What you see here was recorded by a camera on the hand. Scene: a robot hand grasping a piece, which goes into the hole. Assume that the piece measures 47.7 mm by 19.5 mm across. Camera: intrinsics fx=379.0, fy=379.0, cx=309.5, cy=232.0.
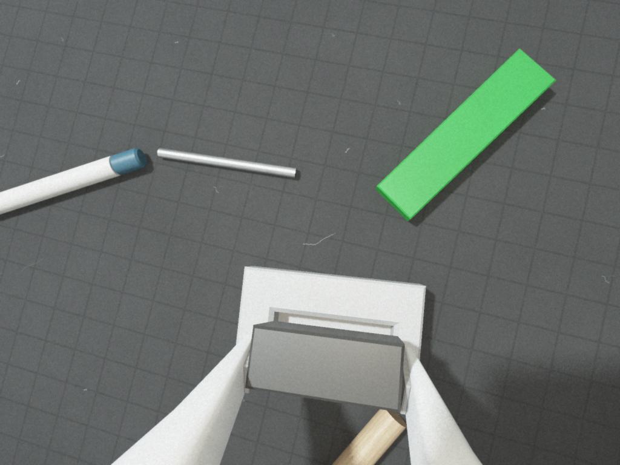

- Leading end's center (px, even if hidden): [332, 354]
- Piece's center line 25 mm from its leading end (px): [324, 364]
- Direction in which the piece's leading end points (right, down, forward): [0.15, 0.18, 0.97]
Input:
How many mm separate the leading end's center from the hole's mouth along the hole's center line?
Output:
Hard to tell when looking along the axis: probably 6 to 24 mm. A side view would settle it.
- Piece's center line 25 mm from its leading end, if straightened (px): [327, 373]
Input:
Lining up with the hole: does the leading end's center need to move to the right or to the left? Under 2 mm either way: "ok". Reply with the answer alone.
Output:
ok
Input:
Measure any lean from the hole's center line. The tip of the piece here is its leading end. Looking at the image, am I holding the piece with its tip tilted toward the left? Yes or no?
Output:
No
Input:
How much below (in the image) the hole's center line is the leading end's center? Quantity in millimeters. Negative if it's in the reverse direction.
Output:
0.3
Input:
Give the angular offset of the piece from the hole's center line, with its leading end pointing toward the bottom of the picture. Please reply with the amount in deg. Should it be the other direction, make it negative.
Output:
7
